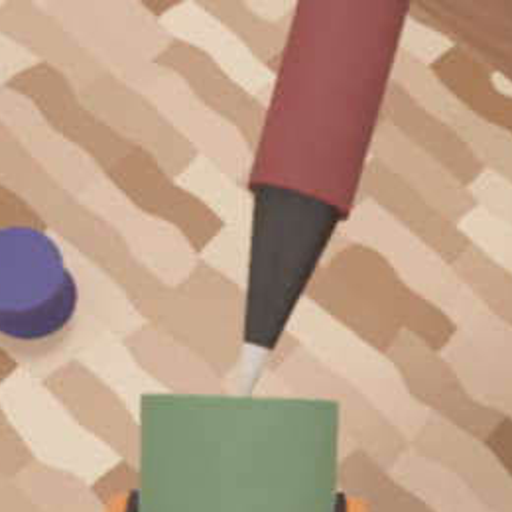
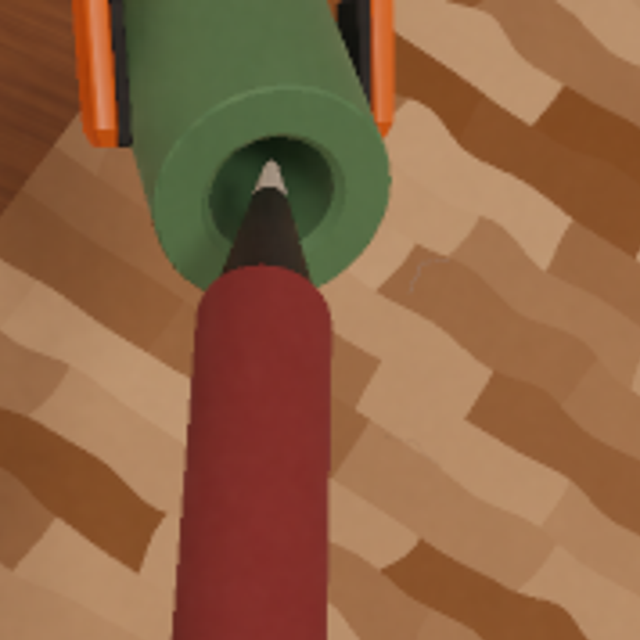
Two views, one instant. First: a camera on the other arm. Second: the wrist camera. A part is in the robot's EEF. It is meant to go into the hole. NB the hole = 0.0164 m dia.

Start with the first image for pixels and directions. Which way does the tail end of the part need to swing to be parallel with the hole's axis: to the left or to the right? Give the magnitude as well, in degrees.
left, 14°
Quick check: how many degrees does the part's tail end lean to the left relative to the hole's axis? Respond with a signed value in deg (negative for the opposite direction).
-14
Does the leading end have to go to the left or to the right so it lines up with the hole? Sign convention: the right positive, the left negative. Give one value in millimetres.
-0.6
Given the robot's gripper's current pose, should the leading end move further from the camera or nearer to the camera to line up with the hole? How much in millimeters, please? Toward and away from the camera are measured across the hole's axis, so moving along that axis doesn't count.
further, 5.3 mm
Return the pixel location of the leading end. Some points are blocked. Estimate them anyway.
[244, 394]
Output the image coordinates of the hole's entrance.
[240, 396]
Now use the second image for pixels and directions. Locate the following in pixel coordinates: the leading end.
[271, 166]
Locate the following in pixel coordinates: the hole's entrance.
[274, 202]
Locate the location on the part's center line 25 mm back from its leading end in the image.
[265, 298]
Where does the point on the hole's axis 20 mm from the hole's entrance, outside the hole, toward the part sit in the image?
[309, 305]
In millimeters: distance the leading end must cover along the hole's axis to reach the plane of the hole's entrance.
0.3 mm
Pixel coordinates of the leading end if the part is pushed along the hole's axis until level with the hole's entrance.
[270, 164]
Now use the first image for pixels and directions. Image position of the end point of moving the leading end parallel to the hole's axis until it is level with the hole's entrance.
[244, 396]
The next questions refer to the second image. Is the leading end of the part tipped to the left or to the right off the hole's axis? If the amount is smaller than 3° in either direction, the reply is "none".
right
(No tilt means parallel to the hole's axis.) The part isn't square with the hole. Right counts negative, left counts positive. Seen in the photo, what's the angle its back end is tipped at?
13°
